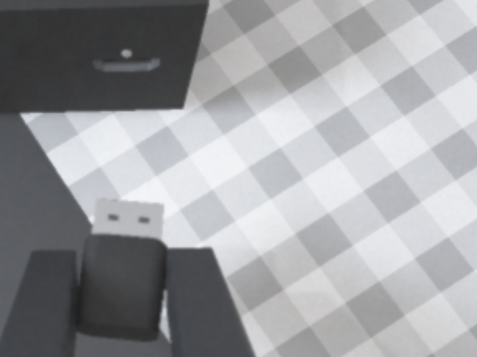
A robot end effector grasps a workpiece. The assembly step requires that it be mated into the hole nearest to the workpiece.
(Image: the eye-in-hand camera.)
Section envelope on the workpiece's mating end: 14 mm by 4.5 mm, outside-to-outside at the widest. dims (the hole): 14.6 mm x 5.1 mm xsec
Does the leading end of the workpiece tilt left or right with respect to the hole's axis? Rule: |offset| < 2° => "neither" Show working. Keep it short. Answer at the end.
Leading end at (130, 205)
20 mm back along its center line: (120, 295)
If it were straight, that would be at (132, 300)
The difference has a component of 11.1 px left
At about 5.04 px/mm, that's 11.1 / 5.04 = 2.2 mm
Its back end leans asin(2.2 / 20) = 6° that way, so its leading end points right
Answer: right
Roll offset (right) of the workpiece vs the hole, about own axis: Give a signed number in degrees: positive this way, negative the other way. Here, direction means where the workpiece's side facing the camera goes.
-1
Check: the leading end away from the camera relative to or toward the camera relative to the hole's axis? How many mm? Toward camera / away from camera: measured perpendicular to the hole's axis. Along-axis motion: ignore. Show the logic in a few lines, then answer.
Leading end at (130, 205), hole at (126, 65)
Gap along the axis ≈ 35.4 mm
Pushed straight in, it lands at (127, 49)
Its miss has a component of 16.0 px toward the camera
Scale that way ≈ 2.39 px/mm
Offset = 16.0 / 2.39 = 6.7 mm
Answer: toward, 6.7 mm
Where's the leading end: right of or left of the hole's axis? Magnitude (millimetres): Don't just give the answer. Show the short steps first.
Leading end at (130, 205), hole at (126, 65)
Gap along the axis ≈ 35.4 mm
Pushed straight in, it lands at (127, 49)
Its miss has a component of 1.3 px right
Scale that way ≈ 4.51 px/mm
Offset = 1.3 / 4.51 = 0.3 mm
Answer: right, 0.3 mm
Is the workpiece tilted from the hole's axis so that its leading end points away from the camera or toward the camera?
away
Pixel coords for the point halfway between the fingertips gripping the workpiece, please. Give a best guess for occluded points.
(121, 278)
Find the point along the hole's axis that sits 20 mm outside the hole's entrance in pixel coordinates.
(127, 148)
